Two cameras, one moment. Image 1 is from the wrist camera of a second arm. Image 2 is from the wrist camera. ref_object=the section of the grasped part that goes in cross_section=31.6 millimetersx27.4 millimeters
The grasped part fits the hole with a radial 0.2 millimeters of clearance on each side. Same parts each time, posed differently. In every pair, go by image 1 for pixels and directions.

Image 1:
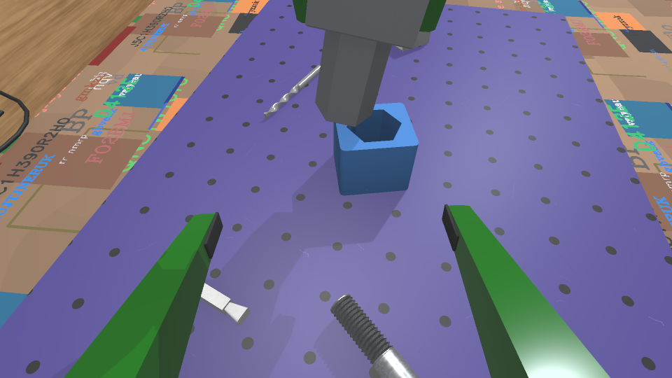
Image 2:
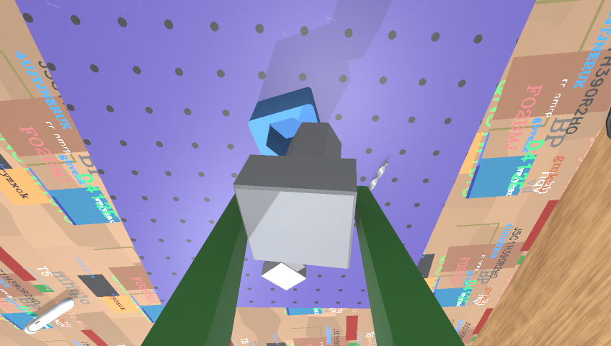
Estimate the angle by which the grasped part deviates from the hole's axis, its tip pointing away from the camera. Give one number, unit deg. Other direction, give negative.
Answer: -2
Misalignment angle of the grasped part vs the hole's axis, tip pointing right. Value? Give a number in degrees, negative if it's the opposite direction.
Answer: -9
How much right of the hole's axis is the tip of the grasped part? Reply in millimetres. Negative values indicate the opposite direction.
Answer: -17.7

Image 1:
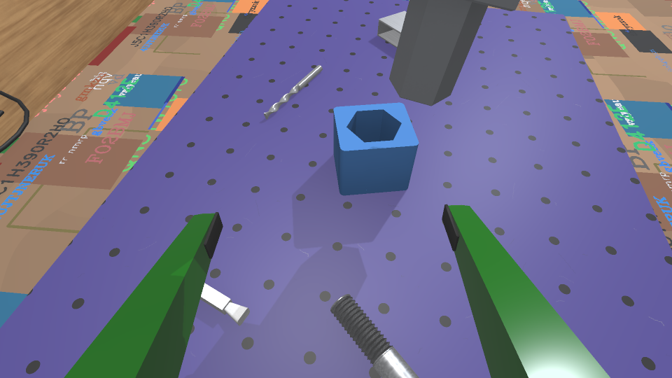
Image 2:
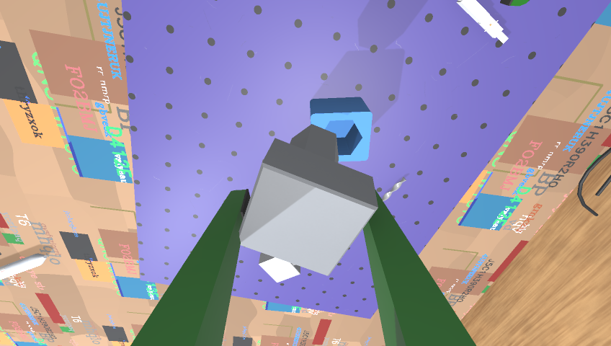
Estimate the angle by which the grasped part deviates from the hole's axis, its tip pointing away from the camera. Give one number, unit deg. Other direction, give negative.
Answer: -3
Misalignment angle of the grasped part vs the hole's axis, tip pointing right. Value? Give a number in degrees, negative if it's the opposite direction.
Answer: -6
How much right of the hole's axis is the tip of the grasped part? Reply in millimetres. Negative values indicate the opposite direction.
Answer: 20.5

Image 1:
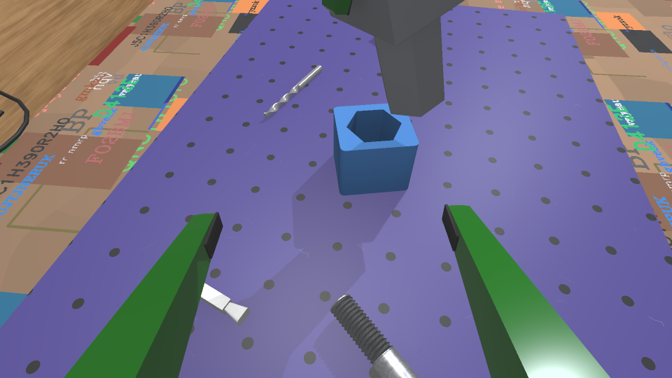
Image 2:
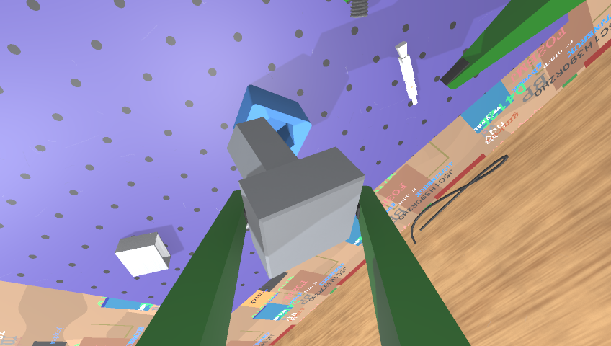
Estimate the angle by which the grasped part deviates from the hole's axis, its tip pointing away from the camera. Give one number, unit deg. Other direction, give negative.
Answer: 6
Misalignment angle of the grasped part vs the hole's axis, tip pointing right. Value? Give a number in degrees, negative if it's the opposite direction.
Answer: 15
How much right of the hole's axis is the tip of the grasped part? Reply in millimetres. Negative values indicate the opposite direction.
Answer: 19.3

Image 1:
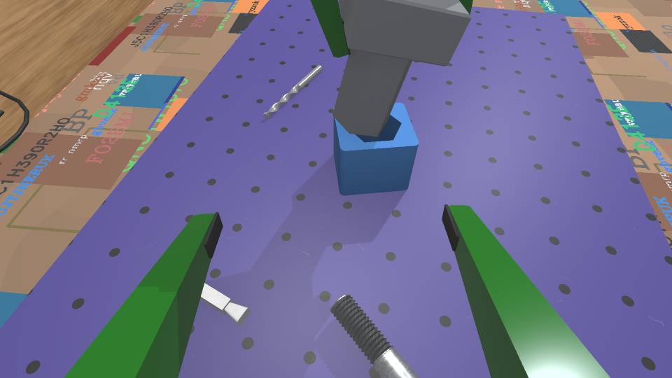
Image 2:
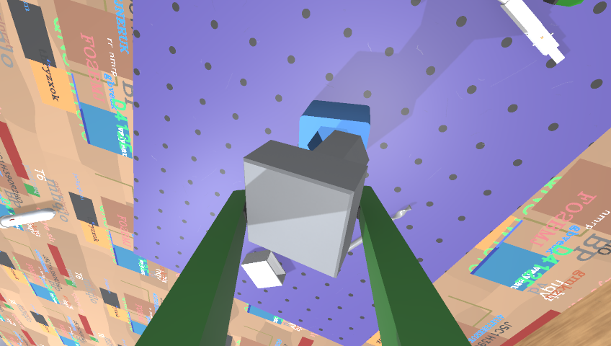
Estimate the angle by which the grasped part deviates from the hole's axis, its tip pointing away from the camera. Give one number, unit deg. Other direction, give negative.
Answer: -2
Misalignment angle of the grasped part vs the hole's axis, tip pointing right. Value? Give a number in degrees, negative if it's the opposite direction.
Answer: -13
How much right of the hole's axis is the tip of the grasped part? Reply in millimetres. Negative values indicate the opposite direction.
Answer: -8.4

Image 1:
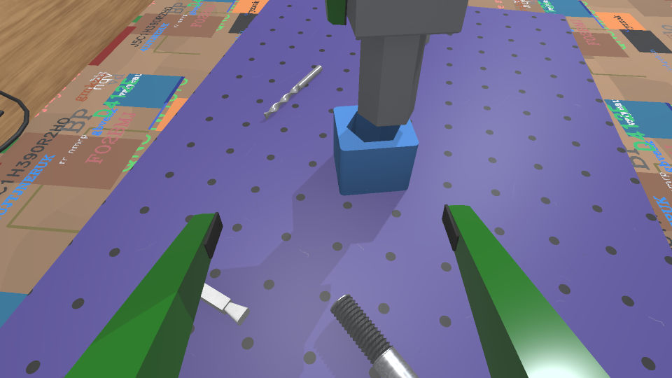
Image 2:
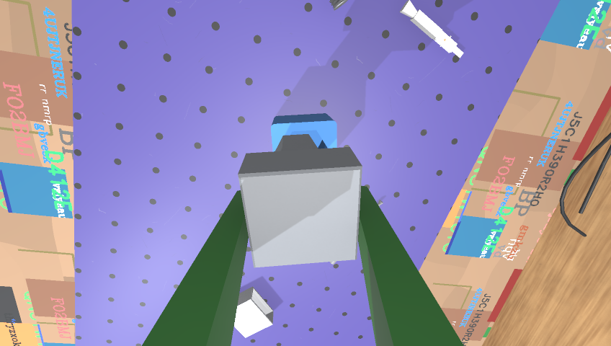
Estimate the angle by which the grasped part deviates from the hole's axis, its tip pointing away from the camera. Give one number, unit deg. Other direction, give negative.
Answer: -5
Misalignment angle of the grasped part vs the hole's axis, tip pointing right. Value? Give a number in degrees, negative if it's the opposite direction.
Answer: 1
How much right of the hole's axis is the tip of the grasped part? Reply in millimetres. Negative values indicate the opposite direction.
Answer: 5.6
